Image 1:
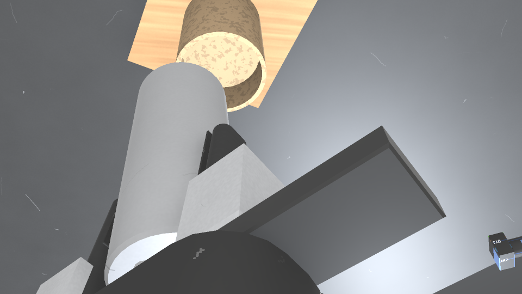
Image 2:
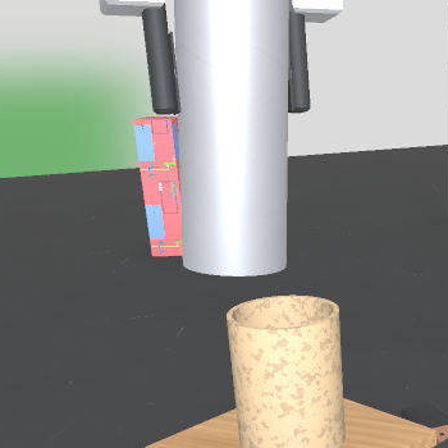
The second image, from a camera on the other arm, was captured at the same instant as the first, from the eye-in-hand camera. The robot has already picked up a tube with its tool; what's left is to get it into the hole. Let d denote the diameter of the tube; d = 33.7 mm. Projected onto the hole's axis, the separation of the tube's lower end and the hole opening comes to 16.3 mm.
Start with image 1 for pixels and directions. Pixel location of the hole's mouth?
(220, 74)
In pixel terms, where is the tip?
(182, 102)
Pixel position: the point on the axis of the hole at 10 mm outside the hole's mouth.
(220, 87)
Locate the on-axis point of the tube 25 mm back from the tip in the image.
(181, 137)
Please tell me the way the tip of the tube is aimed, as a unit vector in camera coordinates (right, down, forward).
[-0.12, -0.57, 0.81]
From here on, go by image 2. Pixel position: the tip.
(235, 264)
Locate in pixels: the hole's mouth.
(283, 311)
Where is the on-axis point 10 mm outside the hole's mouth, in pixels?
(281, 282)
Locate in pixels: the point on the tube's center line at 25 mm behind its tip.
(234, 188)
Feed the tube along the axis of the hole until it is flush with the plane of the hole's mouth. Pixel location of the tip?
(239, 310)
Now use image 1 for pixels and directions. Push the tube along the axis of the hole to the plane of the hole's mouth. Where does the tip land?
(185, 80)
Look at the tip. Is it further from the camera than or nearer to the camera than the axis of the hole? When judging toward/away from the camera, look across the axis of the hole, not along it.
Further
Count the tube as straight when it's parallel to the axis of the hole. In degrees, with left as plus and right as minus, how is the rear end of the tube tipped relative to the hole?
-3°
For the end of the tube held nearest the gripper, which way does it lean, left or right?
right
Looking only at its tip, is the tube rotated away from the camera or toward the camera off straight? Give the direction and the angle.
Away from the camera, 4°
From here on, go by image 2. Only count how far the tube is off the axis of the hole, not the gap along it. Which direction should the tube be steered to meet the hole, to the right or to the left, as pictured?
It should be steered to the right.
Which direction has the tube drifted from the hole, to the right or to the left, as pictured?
It has drifted to the left.
